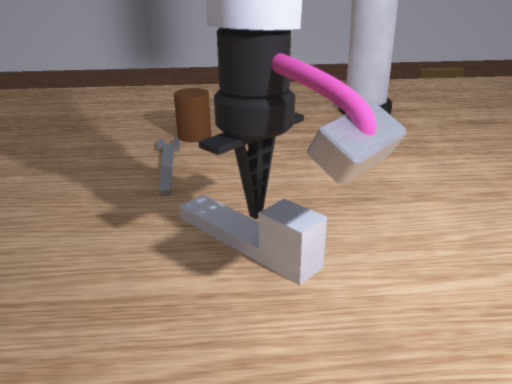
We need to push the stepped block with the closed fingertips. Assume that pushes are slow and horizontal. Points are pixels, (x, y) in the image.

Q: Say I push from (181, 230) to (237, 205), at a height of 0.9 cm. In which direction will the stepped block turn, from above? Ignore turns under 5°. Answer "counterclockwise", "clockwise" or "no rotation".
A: clockwise
